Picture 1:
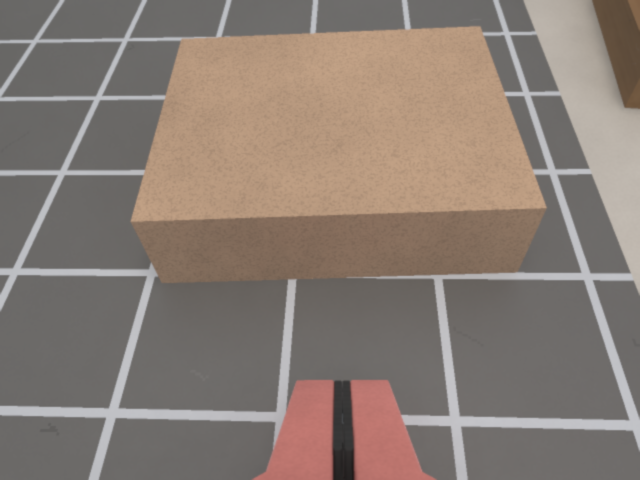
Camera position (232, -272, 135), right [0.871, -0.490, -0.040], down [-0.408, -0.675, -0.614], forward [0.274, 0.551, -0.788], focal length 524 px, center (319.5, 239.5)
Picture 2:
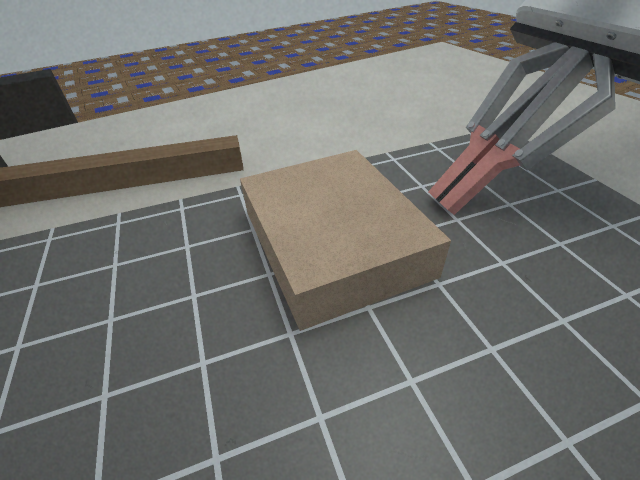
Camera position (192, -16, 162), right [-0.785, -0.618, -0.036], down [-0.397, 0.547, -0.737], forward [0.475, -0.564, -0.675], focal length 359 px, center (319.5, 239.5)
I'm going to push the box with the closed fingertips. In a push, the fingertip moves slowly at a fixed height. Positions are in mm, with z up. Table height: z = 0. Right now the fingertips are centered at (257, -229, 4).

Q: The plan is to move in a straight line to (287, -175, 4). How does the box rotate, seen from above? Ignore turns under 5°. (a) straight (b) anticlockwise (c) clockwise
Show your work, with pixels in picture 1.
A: The push goes from (342, 399) to (338, 216).
In picture 1, it goes mostly up.
The center of mass is at (333, 144). Projected to the push's height, it's at (334, 167).
The push's line passes through the center of mass.
Pushing up, through the center of mass, slides it with almost no turn.
Answer: a

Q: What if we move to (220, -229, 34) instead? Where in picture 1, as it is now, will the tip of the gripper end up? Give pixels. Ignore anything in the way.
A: (178, 434)

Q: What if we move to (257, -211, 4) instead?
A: (309, 344)

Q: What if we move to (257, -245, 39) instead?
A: (385, 402)
